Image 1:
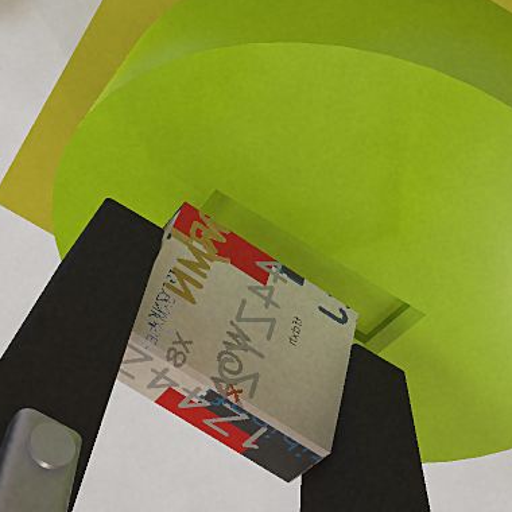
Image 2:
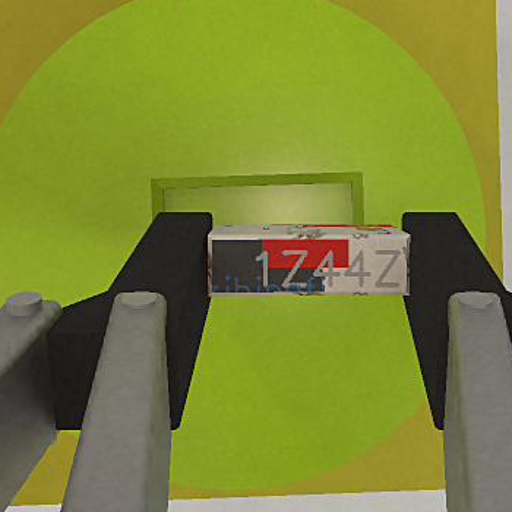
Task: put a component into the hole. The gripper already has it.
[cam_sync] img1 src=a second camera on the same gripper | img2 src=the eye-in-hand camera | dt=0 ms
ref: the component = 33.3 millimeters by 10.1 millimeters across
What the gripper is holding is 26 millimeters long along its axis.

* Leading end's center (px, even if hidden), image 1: [257, 271]
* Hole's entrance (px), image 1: [295, 281]
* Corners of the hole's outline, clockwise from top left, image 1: [220, 202], [410, 314], [362, 353], [182, 248]
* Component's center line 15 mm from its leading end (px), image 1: [231, 346]
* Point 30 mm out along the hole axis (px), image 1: [247, 443]
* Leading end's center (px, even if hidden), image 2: [303, 250]
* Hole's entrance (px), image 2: [258, 222]
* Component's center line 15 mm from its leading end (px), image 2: [306, 258]
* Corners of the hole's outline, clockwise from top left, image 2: [161, 188], [352, 182], [355, 256], [163, 263]
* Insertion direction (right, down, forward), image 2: [-0.02, -0.02, 1.00]
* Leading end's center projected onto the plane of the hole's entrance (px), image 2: [302, 249]
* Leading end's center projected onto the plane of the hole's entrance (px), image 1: [268, 239]

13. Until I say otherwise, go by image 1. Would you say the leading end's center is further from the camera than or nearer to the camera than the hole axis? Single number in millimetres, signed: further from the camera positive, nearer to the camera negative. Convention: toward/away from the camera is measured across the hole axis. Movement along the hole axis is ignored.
-8

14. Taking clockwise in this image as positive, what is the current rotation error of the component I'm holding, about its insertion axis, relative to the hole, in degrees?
+2°

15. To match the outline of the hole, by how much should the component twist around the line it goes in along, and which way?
Anticlockwise, 2°.

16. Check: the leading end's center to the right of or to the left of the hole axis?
Left

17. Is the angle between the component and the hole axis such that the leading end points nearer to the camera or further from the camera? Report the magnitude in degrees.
3 degrees further

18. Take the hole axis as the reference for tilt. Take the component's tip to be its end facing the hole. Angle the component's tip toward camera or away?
toward

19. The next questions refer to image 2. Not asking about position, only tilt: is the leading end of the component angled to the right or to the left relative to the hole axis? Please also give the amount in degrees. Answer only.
1 degree left
